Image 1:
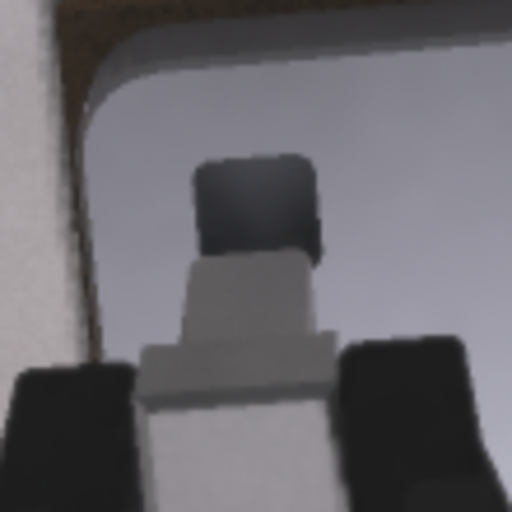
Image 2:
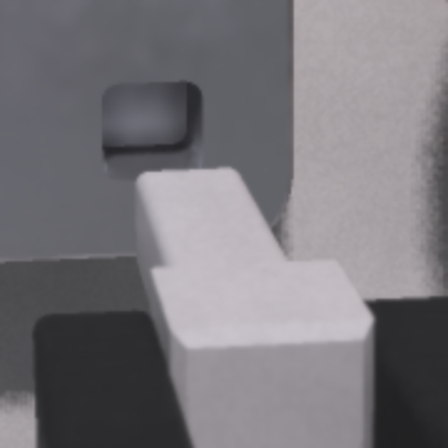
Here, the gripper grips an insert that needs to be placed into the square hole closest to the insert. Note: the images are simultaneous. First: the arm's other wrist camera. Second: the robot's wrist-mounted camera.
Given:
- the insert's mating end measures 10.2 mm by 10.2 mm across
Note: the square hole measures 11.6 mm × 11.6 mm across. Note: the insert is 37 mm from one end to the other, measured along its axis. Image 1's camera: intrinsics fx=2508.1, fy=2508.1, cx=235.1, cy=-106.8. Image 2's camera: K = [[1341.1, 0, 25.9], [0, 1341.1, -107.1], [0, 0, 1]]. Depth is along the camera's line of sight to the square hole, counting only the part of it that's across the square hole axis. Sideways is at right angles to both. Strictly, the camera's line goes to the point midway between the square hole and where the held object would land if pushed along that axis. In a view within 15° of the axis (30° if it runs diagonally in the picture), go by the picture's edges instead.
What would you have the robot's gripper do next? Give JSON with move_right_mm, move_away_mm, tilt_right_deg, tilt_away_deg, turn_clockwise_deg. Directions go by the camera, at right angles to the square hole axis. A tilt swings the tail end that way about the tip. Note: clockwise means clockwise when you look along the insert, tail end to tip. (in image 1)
{"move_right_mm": 0.0, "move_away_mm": 0.0, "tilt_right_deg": 0, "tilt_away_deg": 0, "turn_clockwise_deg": 0}
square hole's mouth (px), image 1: (257,216)
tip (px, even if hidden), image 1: (253,309)
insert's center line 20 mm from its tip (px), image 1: (249,399)
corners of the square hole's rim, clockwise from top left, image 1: (189,162), (313,151), (324,270), (201,280)
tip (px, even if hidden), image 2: (188,218)
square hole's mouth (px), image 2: (152,131)
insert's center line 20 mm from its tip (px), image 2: (228,315)
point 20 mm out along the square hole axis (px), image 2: (179,196)
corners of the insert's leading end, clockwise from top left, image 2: (139,174), (236,170), (236,262), (140,267)
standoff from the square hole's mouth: 25.6 mm
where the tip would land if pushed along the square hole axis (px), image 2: (152,131)
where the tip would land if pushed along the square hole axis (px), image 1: (257,216)
